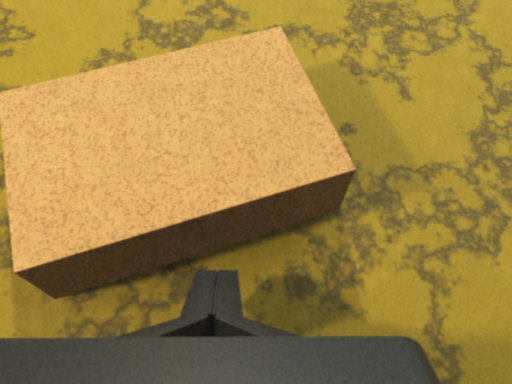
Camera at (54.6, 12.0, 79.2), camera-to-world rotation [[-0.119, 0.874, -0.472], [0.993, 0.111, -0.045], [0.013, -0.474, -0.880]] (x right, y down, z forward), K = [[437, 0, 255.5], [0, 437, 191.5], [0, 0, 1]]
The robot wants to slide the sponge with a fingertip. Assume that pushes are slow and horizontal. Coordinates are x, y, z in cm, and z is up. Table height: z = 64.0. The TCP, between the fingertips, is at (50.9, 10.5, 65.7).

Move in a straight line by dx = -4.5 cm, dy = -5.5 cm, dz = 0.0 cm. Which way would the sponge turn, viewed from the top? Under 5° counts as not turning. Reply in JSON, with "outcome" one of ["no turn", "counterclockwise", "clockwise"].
{"outcome": "clockwise"}

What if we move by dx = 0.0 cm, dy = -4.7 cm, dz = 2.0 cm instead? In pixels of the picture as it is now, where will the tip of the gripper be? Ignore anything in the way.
(44, 245)

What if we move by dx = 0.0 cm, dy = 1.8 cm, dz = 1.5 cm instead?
(279, 279)

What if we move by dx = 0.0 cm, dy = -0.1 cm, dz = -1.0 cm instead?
(215, 295)
